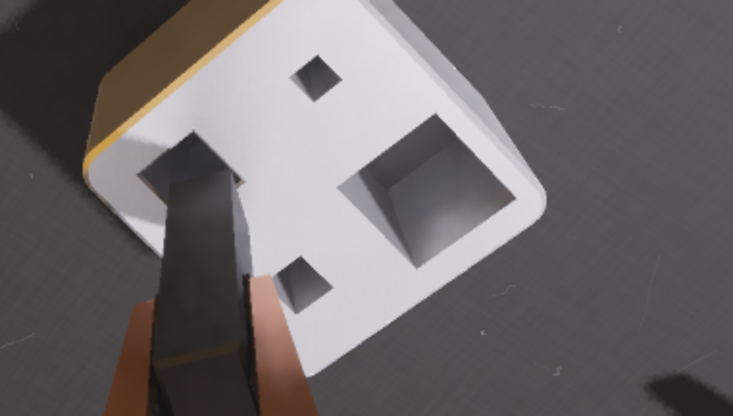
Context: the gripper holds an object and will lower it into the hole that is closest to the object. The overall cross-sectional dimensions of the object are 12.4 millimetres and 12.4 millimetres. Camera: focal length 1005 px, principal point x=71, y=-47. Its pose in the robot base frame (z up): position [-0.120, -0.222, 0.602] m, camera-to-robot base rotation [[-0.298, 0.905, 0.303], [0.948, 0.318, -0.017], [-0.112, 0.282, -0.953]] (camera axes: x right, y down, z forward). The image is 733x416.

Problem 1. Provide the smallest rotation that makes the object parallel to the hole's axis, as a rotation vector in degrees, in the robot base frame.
[-3, 7, 0]
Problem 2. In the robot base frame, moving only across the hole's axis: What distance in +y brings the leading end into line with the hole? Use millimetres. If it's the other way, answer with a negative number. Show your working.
Move right ≈ -3.5 mm, along [-0.35, 0.94, 0.00]
Move away from the camera ≈ -4.5 mm, along [0.94, 0.35, 0.00]
y: -3.5 × 0.94 + -4.5 × 0.35 = -4.9 mm
Final answer: -4.9
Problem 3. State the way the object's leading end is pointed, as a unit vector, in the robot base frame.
[0.12, 0.06, -0.99]
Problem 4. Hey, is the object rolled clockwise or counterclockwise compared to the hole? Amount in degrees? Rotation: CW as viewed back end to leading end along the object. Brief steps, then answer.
Across its leading end, its midline runs from x=182, y=210 to x=235, y=197
Matched to the hole, that would run from x=188, y=221 to x=229, y=187
So it's rolled about 26° clockwise
Final answer: clockwise, 26°
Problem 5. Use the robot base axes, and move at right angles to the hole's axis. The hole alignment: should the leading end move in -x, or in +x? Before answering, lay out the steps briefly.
Move right ≈ -3.5 mm, along [-0.35, 0.94, 0.00]
Move away from the camera ≈ -4.5 mm, along [0.94, 0.35, 0.00]
x: -3.5 × -0.35 + -4.5 × 0.94 = -3.0 mm
Final answer: -x
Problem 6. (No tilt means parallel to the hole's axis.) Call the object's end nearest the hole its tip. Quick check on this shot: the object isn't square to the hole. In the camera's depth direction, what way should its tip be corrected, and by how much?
Toward the camera, 7°
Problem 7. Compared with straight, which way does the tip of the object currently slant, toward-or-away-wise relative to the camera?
Away from the camera
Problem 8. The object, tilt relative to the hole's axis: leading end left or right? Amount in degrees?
right, 1°
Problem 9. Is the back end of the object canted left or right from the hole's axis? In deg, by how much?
left, 1°
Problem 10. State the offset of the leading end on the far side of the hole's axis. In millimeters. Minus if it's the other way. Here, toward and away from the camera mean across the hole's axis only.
4.5
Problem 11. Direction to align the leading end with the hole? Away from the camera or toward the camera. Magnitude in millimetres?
toward, 4.5 mm
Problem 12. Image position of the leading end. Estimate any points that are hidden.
x=209, y=204
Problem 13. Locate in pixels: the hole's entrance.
x=190, y=178
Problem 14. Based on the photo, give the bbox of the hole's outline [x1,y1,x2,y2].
[140, 132, 241, 222]
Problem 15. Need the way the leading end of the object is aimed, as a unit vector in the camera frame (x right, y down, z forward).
[0.13, -0.16, 0.98]
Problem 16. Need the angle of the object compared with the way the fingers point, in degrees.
9°
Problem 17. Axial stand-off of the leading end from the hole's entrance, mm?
2.0 mm
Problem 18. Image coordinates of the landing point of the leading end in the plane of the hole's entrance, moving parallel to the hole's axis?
x=208, y=198
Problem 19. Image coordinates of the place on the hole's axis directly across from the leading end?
x=190, y=183
